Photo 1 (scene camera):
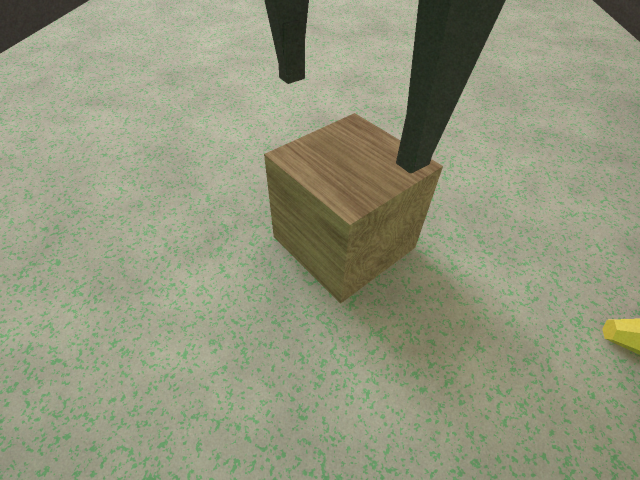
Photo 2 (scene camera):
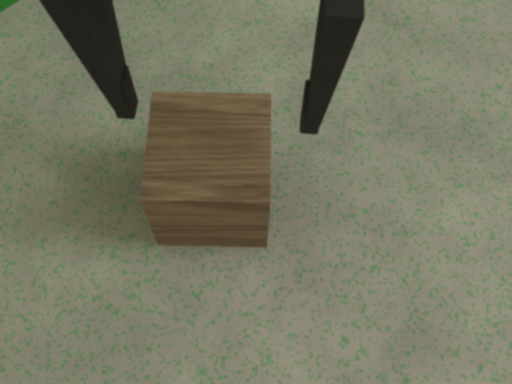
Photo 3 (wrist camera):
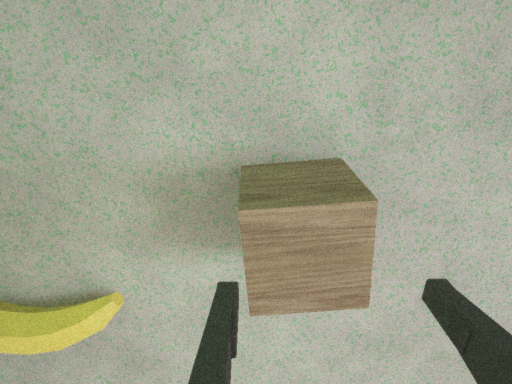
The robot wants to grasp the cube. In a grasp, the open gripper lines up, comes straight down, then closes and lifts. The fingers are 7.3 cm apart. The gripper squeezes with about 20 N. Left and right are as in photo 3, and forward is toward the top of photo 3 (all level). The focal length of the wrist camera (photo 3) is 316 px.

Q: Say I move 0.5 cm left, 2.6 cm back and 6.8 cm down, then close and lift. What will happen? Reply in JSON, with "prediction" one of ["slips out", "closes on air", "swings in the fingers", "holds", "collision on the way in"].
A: {"prediction": "holds"}

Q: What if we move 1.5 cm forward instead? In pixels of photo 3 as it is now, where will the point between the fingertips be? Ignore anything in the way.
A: (336, 257)

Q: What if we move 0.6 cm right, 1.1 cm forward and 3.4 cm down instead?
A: (328, 222)

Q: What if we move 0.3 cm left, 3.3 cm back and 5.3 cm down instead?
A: (299, 273)
